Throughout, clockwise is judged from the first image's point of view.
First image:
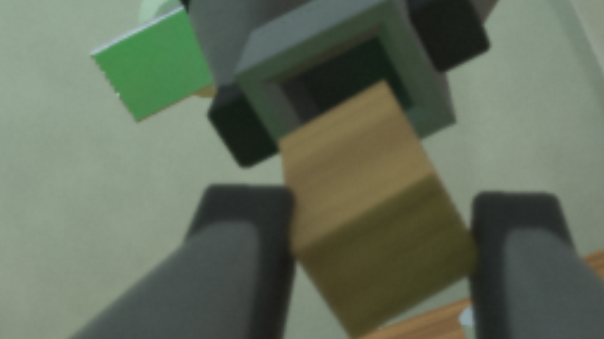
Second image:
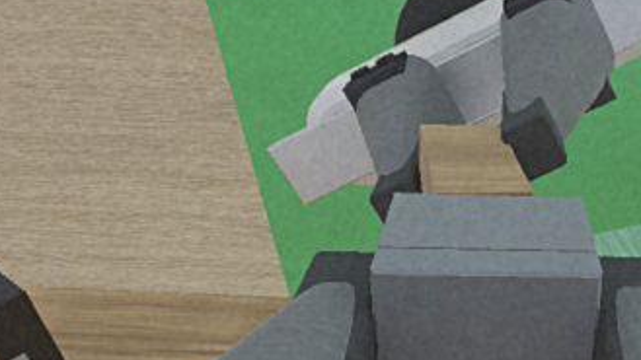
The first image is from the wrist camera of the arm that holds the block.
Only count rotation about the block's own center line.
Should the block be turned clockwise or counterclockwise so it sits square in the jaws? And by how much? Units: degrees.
clockwise, 31 degrees
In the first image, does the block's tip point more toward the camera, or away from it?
away
